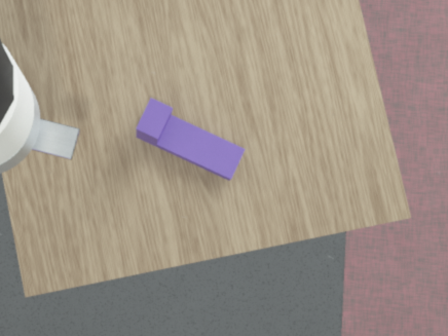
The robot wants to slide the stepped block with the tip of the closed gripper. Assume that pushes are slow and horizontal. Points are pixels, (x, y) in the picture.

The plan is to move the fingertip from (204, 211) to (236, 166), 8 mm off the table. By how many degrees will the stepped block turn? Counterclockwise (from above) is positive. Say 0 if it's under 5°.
18
